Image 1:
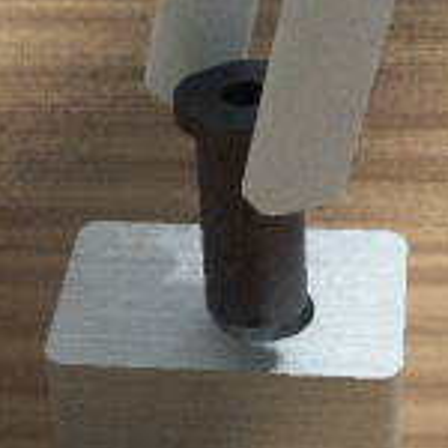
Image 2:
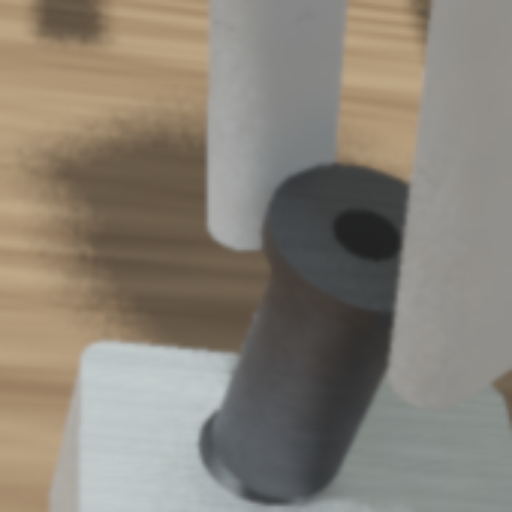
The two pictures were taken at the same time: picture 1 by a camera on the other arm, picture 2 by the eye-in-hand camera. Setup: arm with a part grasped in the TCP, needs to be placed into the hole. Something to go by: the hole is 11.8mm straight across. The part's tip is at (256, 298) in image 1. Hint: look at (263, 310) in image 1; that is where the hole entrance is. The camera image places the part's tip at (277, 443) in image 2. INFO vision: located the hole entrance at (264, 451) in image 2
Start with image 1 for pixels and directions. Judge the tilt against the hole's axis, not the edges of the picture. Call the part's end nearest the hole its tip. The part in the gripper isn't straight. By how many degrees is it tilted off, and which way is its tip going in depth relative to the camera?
2.6°, tip toward the camera

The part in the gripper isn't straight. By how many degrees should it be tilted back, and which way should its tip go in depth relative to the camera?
2.6°, tip away from the camera

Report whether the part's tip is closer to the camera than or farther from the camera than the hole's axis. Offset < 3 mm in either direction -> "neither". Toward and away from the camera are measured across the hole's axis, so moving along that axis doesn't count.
neither
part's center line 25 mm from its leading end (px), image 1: (247, 100)
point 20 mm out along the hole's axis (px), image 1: (261, 160)
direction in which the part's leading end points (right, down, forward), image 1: [0.06, 0.78, 0.62]
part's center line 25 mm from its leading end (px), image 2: (363, 242)
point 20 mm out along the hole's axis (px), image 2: (322, 288)
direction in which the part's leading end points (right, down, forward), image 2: [-0.27, 0.70, 0.66]
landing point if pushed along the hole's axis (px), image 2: (273, 453)
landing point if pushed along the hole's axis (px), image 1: (256, 308)
